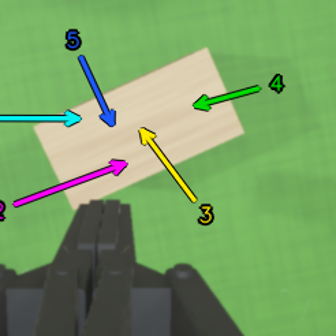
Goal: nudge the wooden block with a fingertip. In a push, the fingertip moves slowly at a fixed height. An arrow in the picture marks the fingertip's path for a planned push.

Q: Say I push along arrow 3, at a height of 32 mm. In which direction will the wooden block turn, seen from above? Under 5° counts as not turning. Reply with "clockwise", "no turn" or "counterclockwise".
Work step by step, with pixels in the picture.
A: The push goes from (194, 199) to (142, 130).
In the picture, it goes mostly up.
The center of mass is at (139, 123).
The push's line passes through the center of mass.
Pushing up, through the center of mass, slides it with almost no turn.
Answer: no turn
